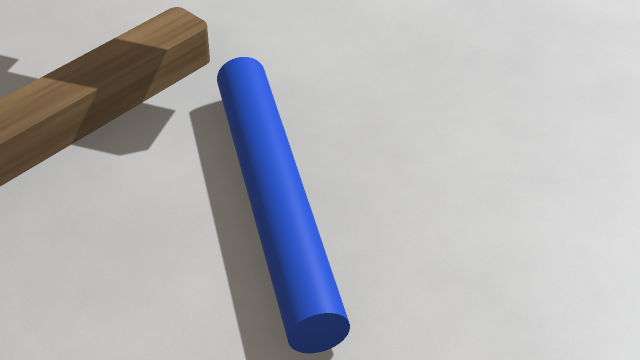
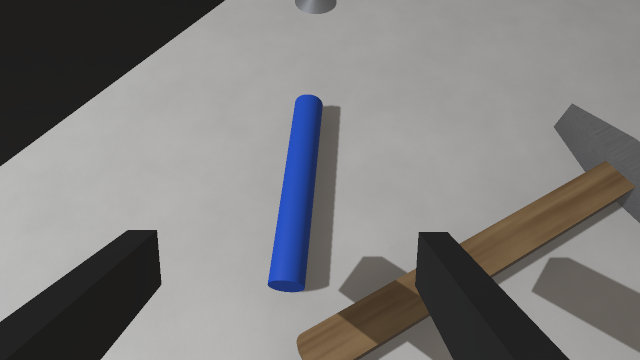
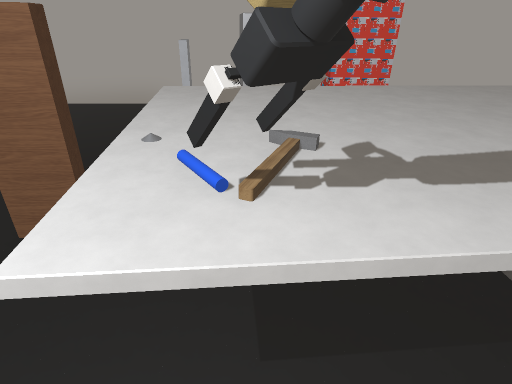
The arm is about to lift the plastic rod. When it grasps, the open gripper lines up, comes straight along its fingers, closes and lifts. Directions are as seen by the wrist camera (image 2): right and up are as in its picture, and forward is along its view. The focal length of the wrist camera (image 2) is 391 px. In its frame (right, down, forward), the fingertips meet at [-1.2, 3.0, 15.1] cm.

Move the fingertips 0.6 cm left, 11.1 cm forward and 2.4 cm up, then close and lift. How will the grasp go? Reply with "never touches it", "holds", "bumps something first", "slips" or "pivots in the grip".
holds

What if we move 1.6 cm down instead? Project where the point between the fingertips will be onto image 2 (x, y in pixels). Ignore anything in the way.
[288, 297]

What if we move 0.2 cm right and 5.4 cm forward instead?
[300, 237]
